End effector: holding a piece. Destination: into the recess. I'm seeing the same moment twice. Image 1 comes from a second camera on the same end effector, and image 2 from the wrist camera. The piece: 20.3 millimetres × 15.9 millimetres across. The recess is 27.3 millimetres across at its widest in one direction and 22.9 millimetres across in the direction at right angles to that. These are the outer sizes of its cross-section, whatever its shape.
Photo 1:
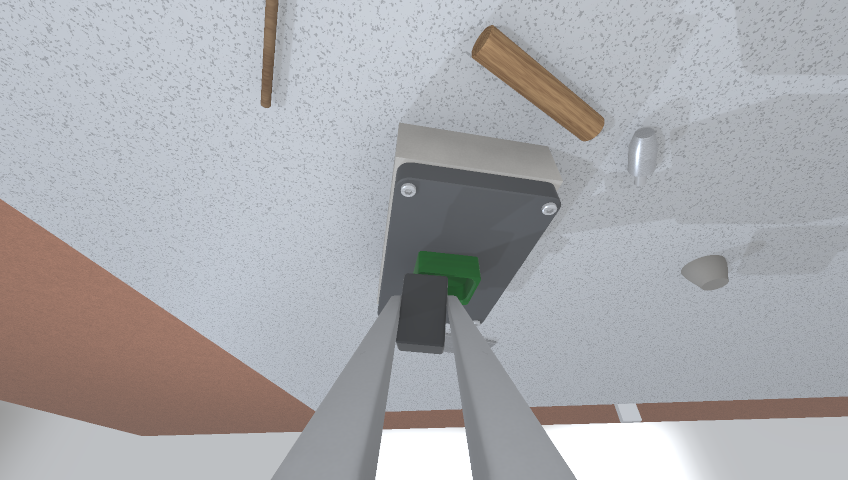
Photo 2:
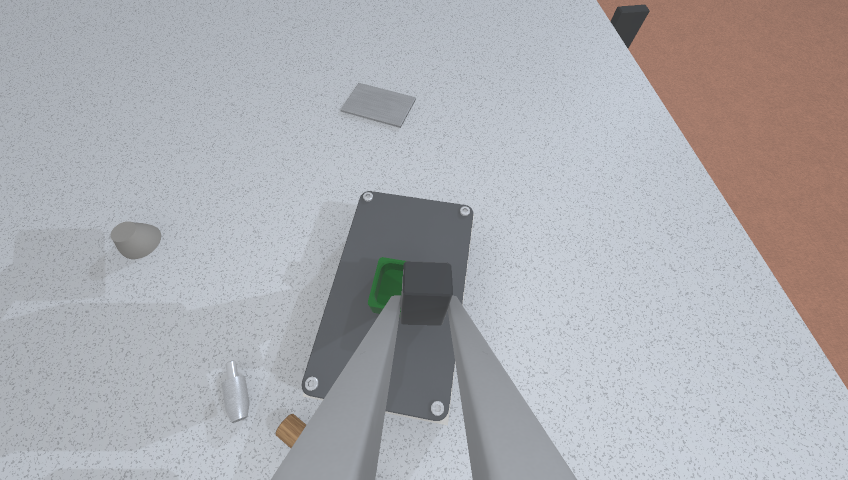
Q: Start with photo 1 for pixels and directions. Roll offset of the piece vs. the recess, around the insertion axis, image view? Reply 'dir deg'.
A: ccw 10
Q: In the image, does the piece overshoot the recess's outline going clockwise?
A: No.
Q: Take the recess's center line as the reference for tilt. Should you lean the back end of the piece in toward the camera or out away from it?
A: toward
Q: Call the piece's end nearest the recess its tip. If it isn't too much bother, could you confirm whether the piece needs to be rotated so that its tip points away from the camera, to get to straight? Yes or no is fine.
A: Yes
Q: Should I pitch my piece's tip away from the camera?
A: Yes.
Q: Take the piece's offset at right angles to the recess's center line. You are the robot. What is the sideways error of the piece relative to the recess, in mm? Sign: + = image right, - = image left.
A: -9.0 mm
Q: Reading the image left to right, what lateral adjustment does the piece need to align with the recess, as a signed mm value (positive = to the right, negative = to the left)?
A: +9.0 mm
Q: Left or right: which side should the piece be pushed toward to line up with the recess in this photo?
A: right
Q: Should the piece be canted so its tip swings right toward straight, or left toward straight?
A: Left
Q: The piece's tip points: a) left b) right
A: b
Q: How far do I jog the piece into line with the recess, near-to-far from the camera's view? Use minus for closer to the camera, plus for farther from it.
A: +14.3 mm
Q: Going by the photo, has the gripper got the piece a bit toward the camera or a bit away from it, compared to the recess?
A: A bit toward the camera, 14.3 mm.
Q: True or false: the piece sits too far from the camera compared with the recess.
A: False
